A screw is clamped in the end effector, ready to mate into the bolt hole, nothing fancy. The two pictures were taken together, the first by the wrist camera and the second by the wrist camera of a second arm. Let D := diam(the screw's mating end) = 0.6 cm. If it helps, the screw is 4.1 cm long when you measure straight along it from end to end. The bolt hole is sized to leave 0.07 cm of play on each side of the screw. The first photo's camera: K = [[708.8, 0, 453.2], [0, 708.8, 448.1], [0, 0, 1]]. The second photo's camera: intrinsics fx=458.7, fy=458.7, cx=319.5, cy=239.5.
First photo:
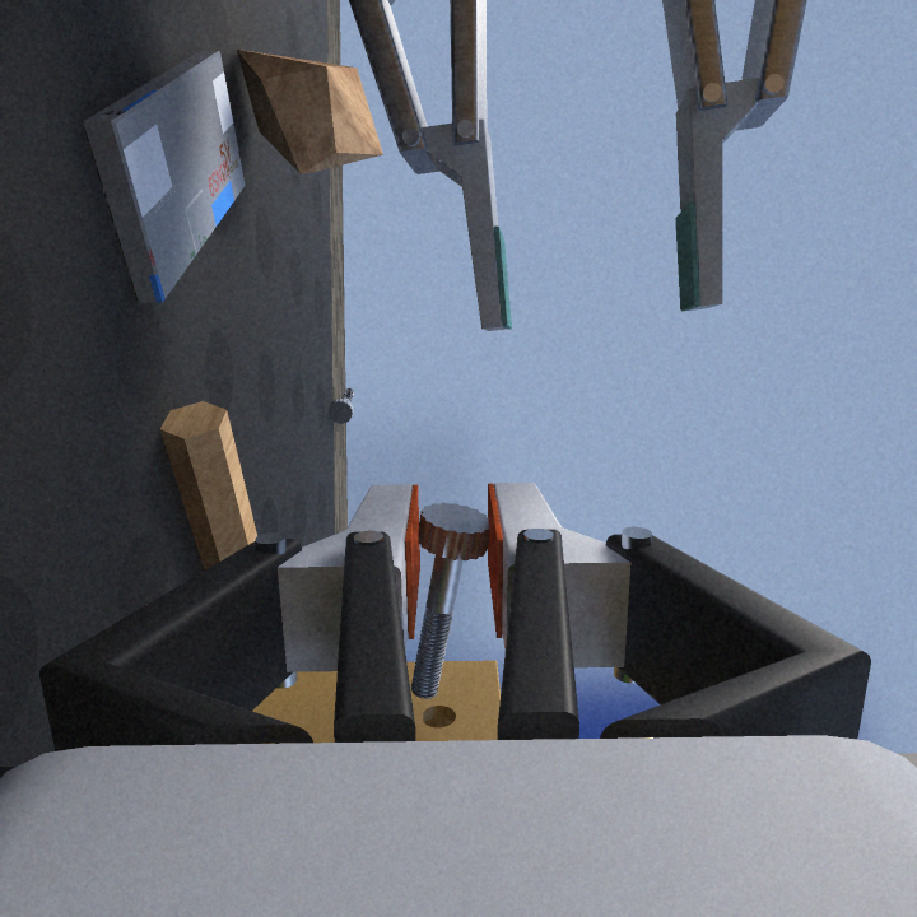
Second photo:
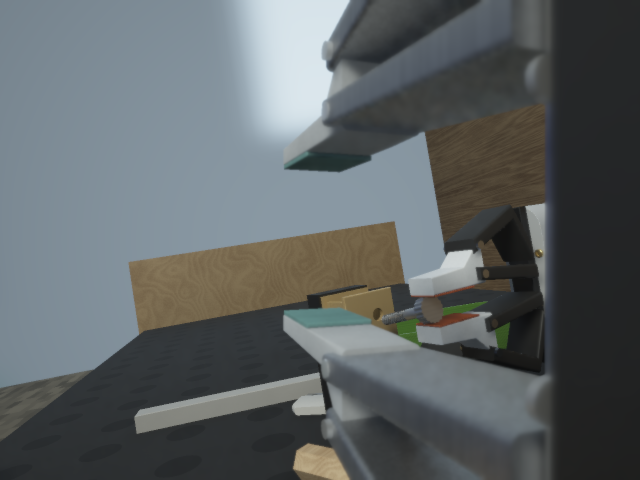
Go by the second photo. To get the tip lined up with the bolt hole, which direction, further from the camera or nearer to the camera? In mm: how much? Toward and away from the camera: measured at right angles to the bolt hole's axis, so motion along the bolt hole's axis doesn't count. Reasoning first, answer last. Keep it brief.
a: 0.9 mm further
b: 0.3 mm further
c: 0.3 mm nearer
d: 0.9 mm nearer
The second photo: tip at (385, 320), bolt hole at (378, 314)
The first photo: tip at (423, 690), bolt hole at (438, 716)
Let g be the gap along the axis, d the offset away from the second photo's camera, and s the offset downward in the second photo
s ≈ 3.0 mm
In the second photo it looks 4.5 mm out along the axis: 0.58 g + 0.82 d - 0.01 s = 4.5
In the first photo it looks 5.3 mm out along the axis: 0.8 g - 0.58 d + 0.18 s = 5.3
Solving: g = 6.6 mm, d = 0.9 mm
So: d

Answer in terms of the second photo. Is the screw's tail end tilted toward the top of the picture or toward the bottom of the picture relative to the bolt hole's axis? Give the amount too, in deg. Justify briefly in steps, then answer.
Tip at (385, 320)
30 mm back along its center line: (418, 312)
If it were straight, that would be at (420, 322)
The difference has a component of 10.7 px toward the top of the picture
At about 1.94 px/mm, that's 10.7 / 1.94 = 5.5 mm
Its tail end leans asin(5.5 / 30) = 11° that way, so its tip points toward the bottom of the picture
So: up, 11°

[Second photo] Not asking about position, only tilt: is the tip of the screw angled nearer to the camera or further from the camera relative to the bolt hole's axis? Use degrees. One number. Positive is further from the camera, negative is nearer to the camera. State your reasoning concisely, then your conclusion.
Tip at (385, 320)
30 mm back along its center line: (418, 312)
If it were straight, that would be at (420, 322)
The difference has a component of 1.4 px nearer to the camera
At about 1.5 px/mm, that's 1.4 / 1.5 = 0.9 mm
Its tail end leans asin(0.9 / 30) = 2° that way, so its tip points further from the camera
So: 2
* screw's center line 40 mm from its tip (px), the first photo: (455, 522)
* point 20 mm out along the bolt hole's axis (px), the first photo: (437, 635)
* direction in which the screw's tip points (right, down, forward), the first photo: [-0.17, 0.94, 0.30]
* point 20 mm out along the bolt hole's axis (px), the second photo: (399, 315)
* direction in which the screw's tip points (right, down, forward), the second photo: [-0.45, 0.29, 0.85]
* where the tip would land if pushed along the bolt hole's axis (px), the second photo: (378, 319)
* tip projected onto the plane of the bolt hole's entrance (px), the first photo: (424, 716)

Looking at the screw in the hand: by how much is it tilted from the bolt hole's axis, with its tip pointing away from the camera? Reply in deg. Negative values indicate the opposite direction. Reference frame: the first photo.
2
